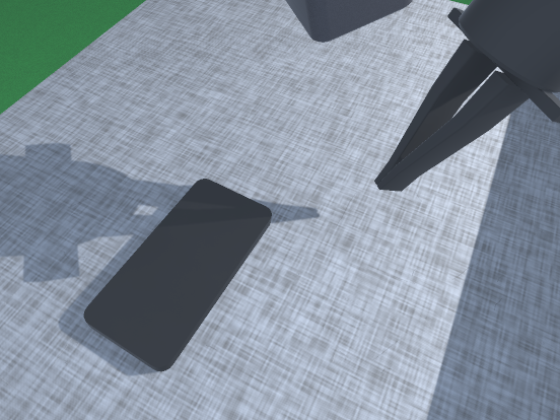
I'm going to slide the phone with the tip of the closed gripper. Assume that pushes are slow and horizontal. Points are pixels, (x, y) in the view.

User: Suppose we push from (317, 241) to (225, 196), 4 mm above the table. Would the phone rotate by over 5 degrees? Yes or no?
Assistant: Yes
